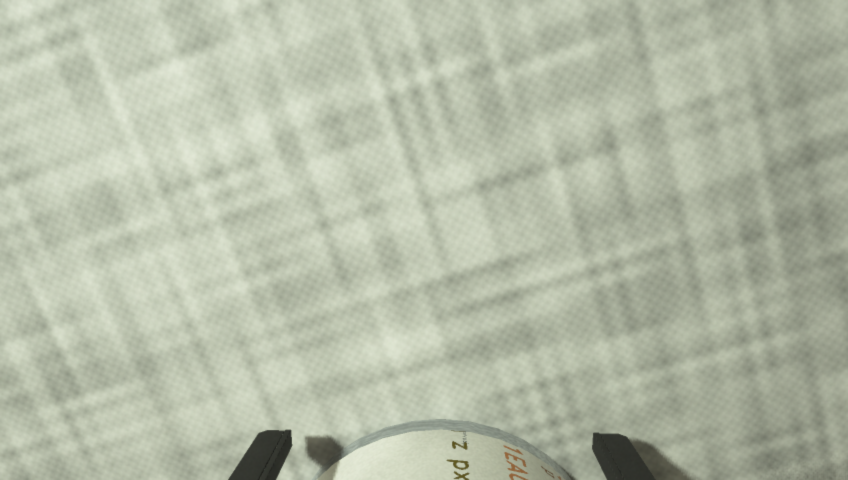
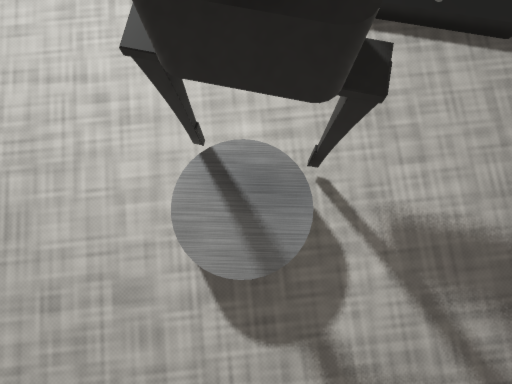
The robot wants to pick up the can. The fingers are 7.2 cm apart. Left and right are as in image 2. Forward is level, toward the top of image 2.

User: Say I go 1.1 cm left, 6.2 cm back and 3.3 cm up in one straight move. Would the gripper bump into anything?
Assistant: Yes
